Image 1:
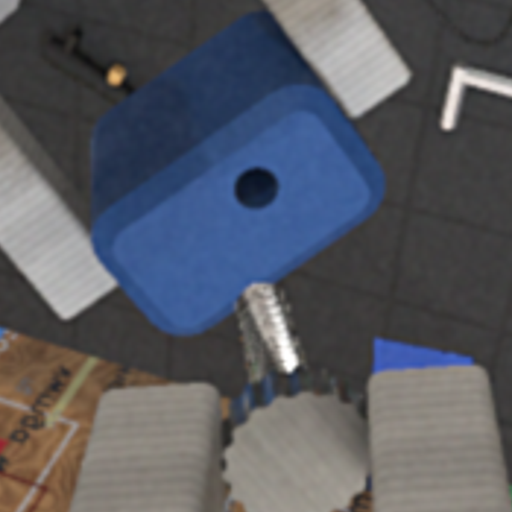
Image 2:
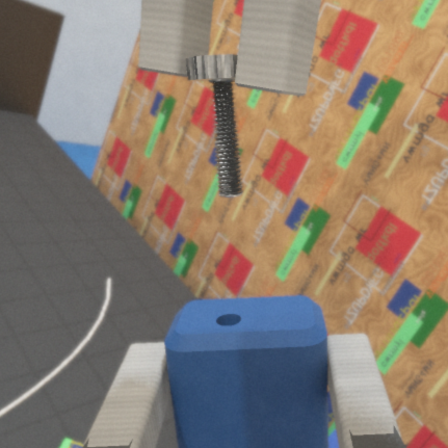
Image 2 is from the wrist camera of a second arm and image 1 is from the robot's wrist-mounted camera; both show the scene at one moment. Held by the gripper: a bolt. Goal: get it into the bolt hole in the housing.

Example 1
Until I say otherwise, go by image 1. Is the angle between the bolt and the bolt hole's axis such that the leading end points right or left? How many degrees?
0°
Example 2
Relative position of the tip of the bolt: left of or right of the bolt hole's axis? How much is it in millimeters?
left, 3 mm
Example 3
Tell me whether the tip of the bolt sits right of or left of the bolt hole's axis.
left
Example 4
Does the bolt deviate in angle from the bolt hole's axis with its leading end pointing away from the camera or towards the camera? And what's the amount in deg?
0°
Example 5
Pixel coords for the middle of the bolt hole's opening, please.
x=256, y=188
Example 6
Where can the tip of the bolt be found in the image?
x=260, y=305
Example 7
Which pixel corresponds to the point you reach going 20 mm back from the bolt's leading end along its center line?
x=292, y=427
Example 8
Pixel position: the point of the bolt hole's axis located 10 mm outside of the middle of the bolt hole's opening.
x=267, y=225
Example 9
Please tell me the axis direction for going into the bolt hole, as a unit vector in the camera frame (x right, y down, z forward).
[-0.20, -0.32, 0.93]
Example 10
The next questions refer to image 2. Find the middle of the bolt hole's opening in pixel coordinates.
x=228, y=319
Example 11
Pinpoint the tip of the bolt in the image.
x=230, y=194
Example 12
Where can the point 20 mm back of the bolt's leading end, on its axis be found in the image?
x=222, y=83
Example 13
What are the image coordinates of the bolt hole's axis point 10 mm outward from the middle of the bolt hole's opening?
x=225, y=275
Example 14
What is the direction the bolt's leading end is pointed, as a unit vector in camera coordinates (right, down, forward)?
[0.04, 0.96, 0.27]
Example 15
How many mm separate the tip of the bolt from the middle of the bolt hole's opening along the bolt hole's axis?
27 mm
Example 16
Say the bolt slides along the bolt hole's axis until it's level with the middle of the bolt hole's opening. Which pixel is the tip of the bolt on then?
x=240, y=322
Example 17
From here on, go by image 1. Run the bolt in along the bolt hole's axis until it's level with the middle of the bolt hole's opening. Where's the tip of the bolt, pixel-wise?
x=231, y=191
